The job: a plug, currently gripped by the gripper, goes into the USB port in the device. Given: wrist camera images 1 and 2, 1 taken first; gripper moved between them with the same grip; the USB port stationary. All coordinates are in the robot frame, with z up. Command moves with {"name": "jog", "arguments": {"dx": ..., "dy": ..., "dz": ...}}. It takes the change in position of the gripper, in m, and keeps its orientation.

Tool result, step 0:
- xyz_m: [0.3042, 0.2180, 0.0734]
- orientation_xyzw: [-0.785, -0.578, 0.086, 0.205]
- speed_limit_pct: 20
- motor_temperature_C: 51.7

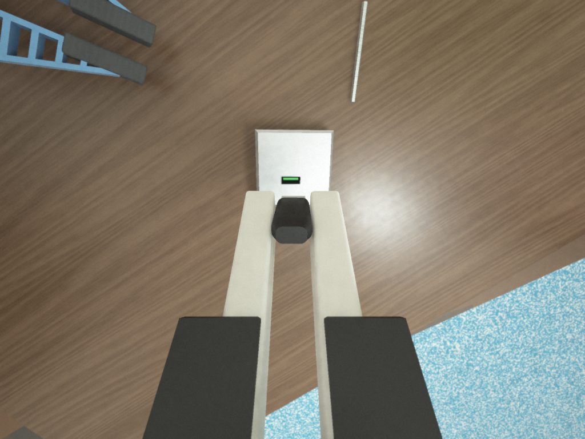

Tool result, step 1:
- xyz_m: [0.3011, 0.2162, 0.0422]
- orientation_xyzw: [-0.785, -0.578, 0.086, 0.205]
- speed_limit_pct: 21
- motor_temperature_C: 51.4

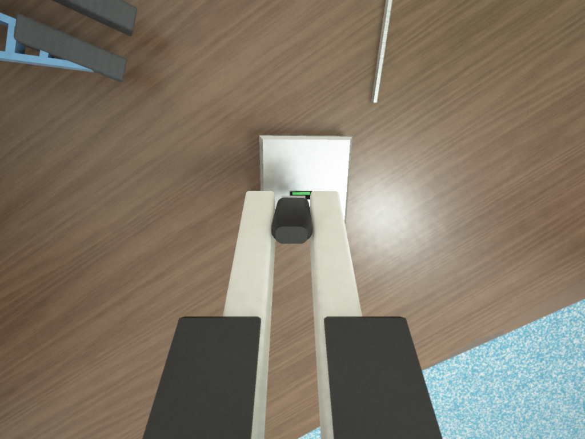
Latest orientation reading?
[-0.785, -0.578, 0.086, 0.205]
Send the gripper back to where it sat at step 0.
{"name": "jog", "arguments": {"dx": 0.0031, "dy": 0.0018, "dz": 0.0312}}
